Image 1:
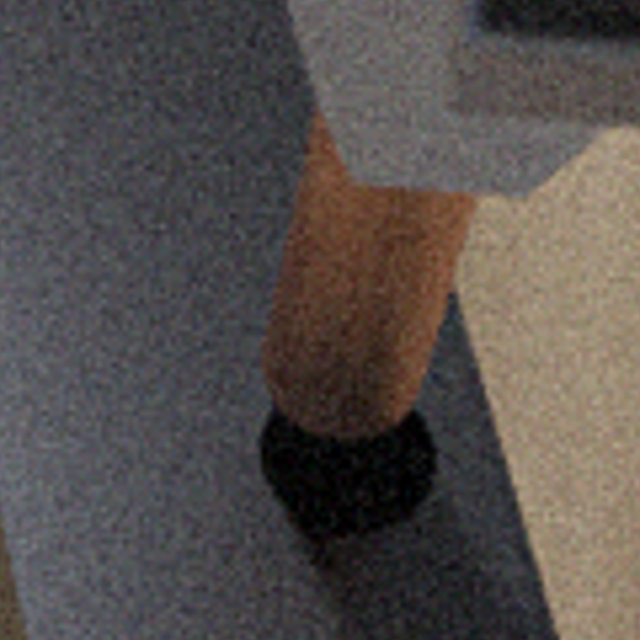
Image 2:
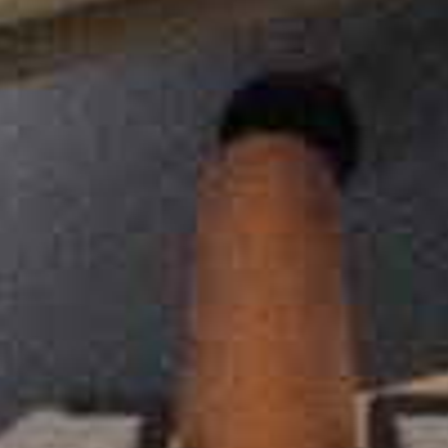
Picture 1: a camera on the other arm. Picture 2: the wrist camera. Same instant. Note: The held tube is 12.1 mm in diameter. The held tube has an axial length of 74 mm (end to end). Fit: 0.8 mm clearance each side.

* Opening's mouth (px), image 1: (348, 454)
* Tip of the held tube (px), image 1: (342, 365)
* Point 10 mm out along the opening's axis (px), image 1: (364, 392)
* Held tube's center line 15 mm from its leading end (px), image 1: (367, 269)
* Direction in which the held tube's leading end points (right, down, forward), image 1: [-0.08, 0.54, 0.84]
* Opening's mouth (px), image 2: (290, 140)
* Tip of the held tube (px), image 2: (268, 198)
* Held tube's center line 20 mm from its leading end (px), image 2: (268, 287)
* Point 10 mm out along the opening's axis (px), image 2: (289, 176)
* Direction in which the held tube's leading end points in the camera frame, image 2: [0.00, -0.30, 0.95]
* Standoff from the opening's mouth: 11 mm
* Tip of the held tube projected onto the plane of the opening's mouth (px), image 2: (271, 157)
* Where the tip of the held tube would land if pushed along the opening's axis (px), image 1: (325, 431)

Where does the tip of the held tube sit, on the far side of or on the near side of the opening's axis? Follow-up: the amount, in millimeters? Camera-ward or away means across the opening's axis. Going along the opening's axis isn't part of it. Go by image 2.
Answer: 2 mm to the far side

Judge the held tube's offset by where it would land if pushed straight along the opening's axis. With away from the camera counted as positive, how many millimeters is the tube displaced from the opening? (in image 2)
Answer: 2 mm

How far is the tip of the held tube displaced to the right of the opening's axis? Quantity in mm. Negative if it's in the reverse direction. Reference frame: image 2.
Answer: -2

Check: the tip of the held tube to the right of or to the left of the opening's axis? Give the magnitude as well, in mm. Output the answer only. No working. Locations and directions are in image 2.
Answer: 2 mm left
